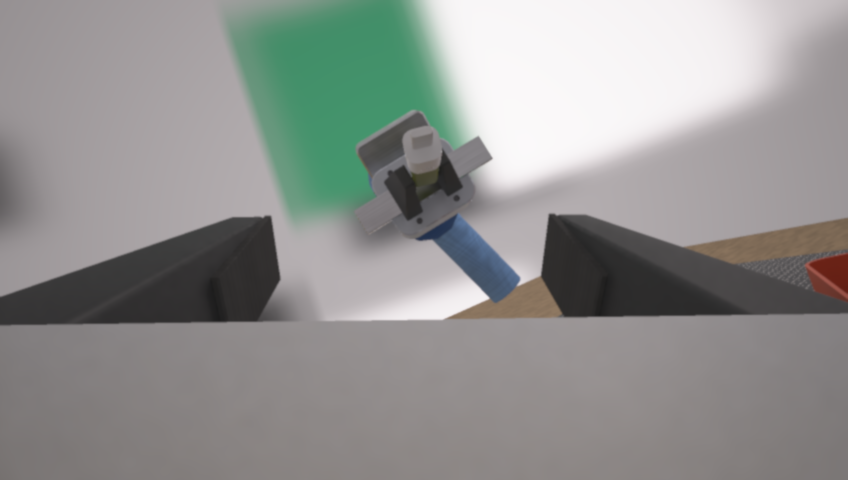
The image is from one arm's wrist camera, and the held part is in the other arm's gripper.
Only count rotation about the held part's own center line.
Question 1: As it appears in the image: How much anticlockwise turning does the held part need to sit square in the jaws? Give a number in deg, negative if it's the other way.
17
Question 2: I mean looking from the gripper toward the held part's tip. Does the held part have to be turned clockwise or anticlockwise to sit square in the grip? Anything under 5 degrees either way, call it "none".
clockwise
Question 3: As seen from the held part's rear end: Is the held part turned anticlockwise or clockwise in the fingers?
anticlockwise
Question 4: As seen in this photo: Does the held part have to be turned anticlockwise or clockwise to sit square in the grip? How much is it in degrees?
17 degrees anticlockwise
